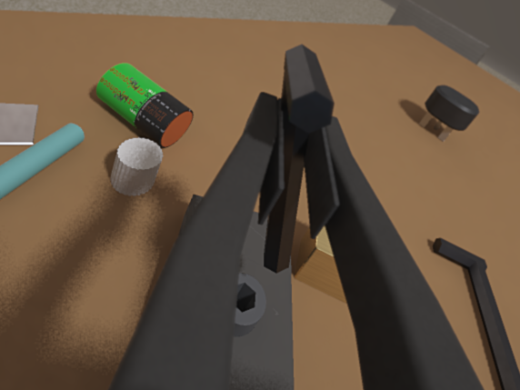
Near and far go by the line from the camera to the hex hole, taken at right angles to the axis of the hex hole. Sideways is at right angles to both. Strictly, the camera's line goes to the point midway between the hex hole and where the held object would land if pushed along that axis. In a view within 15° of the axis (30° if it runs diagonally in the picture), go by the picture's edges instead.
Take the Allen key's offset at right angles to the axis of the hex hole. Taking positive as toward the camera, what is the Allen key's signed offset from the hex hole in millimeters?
-6.6 mm
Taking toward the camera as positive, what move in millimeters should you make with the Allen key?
6.6 mm
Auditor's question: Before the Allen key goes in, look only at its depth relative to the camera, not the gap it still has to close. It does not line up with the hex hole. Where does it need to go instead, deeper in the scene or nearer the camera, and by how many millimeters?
Nearer the camera, 6.6 mm
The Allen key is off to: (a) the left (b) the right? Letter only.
b
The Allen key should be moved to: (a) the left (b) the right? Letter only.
a
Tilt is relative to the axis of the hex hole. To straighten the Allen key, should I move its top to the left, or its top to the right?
Top to the right
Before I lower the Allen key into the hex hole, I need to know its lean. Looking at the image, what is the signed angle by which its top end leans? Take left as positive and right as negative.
18°
